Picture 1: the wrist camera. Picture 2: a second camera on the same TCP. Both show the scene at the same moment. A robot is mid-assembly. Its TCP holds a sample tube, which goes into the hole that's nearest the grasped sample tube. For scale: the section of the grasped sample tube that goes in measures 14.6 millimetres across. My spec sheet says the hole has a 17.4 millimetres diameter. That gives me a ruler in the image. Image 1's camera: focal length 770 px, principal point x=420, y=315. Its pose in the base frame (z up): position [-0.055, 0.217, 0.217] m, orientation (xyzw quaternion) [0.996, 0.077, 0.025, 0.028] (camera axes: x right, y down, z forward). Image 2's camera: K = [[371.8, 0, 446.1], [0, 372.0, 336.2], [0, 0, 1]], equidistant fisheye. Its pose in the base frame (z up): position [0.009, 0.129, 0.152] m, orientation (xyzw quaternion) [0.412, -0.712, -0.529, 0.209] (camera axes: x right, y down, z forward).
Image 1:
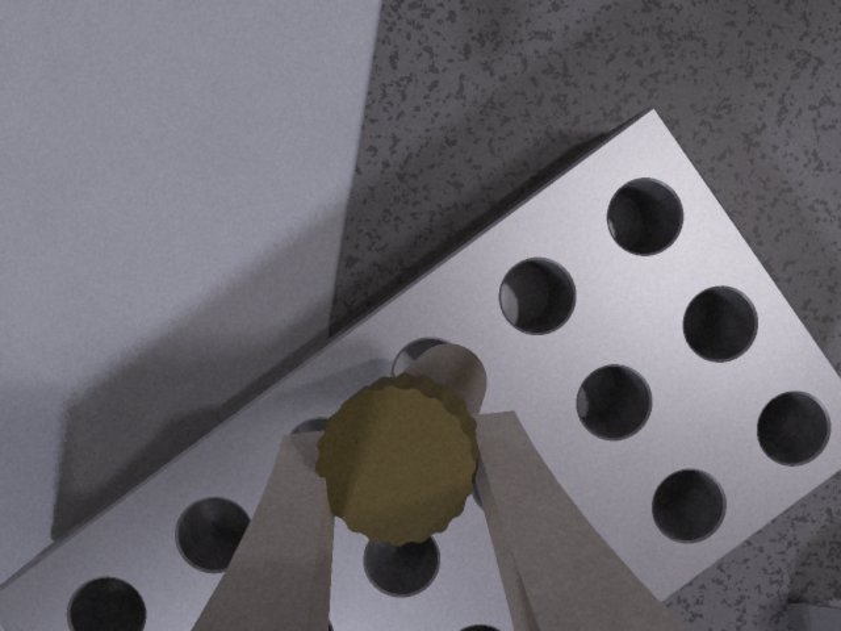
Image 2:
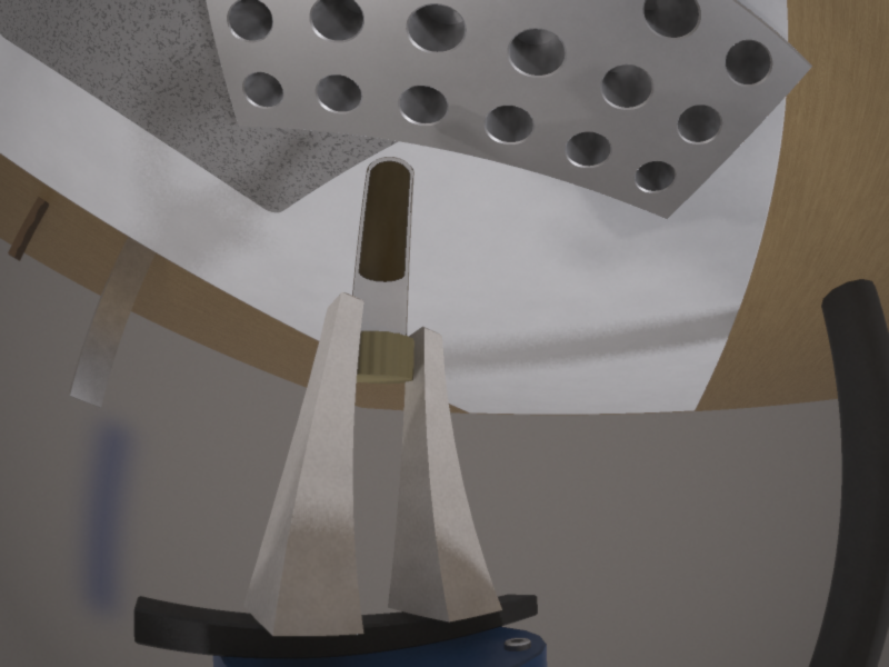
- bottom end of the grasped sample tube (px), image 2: x=390, y=170
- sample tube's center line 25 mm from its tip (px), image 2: x=384, y=240
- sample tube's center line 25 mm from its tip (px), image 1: x=434, y=404
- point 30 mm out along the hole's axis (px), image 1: x=439, y=396
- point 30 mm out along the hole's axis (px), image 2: x=405, y=158
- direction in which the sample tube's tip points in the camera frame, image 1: [0.14, -0.07, 0.99]
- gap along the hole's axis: 34 mm
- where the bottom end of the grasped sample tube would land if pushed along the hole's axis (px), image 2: x=412, y=108

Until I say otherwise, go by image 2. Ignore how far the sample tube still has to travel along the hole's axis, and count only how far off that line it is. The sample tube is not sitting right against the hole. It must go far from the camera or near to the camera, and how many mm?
Near to the camera, by 3 mm.
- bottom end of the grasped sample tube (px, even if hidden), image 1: x=449, y=380
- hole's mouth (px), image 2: x=423, y=106
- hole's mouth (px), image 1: x=430, y=375
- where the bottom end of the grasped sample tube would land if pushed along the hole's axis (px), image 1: x=437, y=359

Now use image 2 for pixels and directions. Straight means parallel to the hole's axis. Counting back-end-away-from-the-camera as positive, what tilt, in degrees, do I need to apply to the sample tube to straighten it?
-4 degrees

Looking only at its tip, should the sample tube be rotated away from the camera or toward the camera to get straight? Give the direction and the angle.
Away from the camera, 4°

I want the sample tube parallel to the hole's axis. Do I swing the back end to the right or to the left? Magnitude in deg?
10 degrees left
